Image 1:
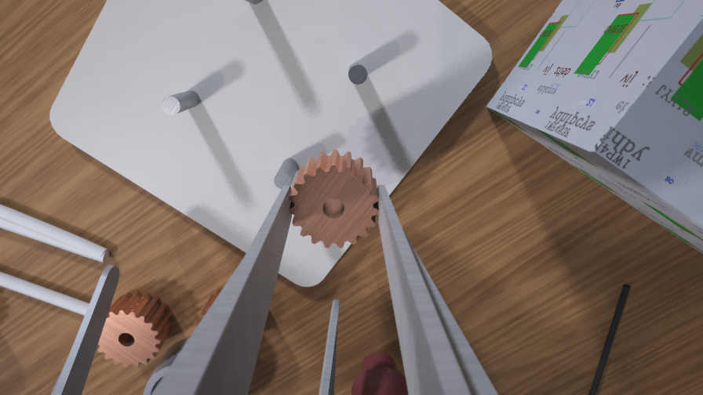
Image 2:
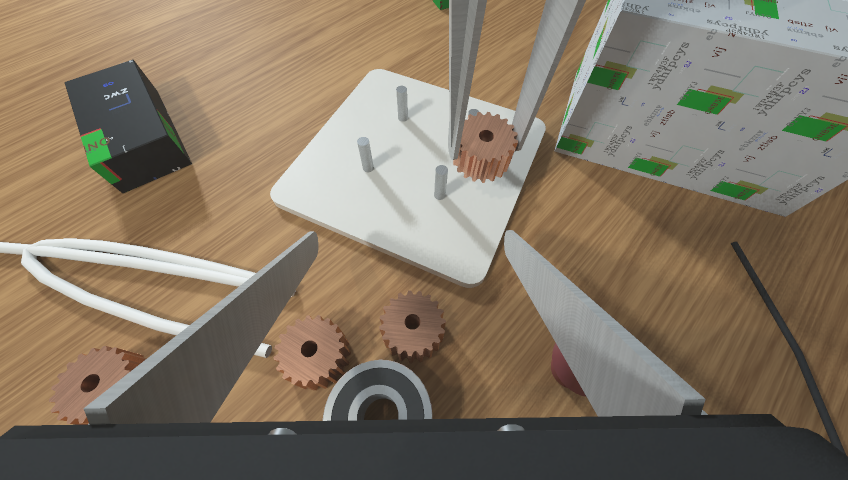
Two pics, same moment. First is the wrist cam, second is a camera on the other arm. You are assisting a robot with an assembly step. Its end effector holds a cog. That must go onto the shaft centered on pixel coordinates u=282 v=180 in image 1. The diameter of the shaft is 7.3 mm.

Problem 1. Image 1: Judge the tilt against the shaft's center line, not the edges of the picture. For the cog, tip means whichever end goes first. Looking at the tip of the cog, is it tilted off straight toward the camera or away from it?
Toward

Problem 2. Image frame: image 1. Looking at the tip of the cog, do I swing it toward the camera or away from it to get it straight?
Away

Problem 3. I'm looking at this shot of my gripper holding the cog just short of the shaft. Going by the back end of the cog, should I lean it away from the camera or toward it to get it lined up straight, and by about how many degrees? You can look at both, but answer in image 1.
Toward the camera, 5°

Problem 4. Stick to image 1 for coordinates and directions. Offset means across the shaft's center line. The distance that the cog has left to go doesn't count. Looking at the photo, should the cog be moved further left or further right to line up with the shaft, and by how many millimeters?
Further left, 21 mm

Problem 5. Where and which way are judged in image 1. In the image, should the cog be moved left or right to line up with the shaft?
Left
